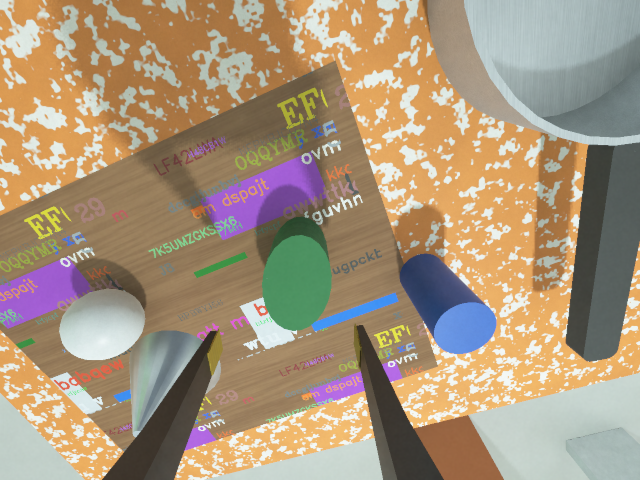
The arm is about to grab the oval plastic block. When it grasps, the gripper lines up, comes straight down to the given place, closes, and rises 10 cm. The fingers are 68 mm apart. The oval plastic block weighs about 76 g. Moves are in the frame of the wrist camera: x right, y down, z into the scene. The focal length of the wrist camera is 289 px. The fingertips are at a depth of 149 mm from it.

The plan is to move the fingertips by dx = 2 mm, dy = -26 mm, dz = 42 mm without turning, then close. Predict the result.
It's held firmly, and lifts cleanly.

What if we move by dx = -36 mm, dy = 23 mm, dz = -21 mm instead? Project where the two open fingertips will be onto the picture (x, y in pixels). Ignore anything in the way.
(122, 409) and (278, 401)

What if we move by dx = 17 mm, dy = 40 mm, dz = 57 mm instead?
(272, 367) and (367, 363)

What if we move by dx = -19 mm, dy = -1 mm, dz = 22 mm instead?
(201, 323) and (317, 319)

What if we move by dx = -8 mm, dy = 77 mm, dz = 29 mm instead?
(225, 448) and (335, 442)

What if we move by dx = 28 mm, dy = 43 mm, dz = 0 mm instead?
(275, 422) and (407, 416)

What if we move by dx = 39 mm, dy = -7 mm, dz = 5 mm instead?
(299, 322) and (426, 318)

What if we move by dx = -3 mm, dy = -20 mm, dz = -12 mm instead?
(206, 304) and (350, 299)
